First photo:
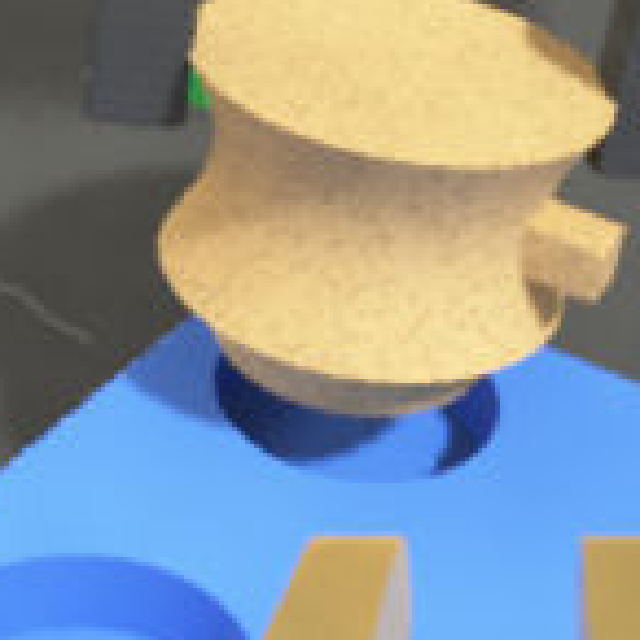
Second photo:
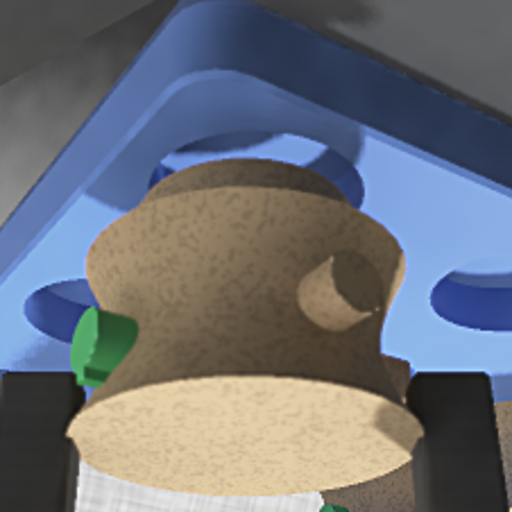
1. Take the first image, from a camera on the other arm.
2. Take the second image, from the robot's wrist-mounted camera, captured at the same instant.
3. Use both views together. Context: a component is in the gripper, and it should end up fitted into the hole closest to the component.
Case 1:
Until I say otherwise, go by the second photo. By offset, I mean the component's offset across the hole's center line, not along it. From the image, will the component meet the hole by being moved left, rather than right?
No
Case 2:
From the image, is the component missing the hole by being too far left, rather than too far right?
Yes
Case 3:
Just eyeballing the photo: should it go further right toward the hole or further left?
It should go further right.
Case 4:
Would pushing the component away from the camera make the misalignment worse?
No
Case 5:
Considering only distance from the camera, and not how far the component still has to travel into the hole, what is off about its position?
It is too close to the camera
